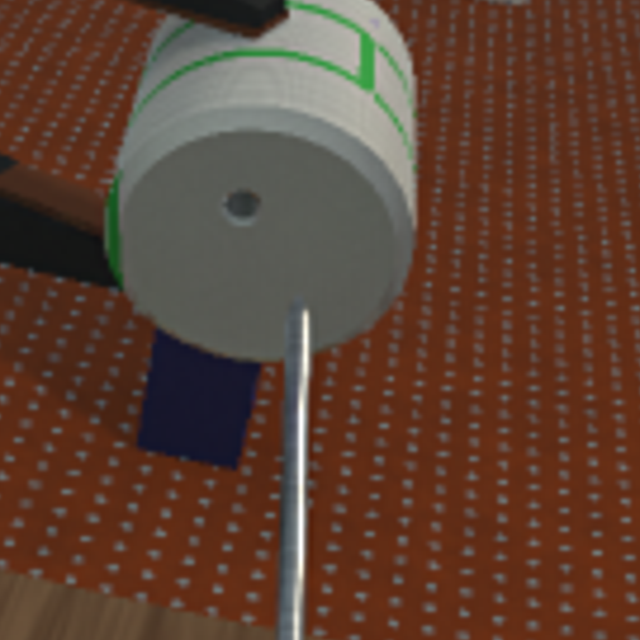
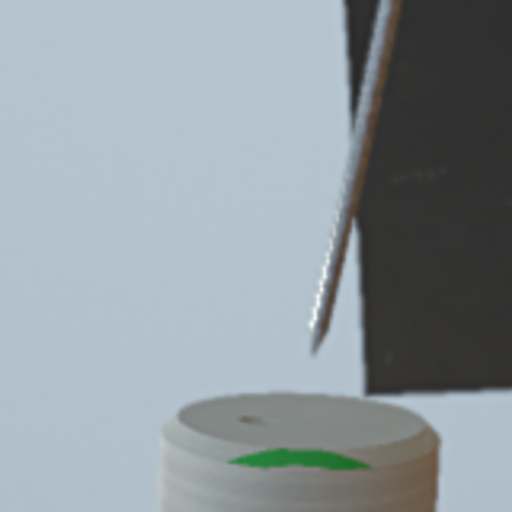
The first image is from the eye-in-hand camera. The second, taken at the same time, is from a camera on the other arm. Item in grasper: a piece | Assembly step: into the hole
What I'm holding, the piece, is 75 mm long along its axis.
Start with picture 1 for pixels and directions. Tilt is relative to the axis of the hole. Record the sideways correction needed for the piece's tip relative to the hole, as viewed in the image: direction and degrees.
Right, 4°
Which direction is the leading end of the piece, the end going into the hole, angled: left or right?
left
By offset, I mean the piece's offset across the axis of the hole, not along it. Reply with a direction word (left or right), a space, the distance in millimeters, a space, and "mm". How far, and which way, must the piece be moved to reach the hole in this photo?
left 6.5 mm
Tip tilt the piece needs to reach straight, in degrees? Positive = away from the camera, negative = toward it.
+10°
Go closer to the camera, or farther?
Closer.
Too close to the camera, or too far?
Too far.
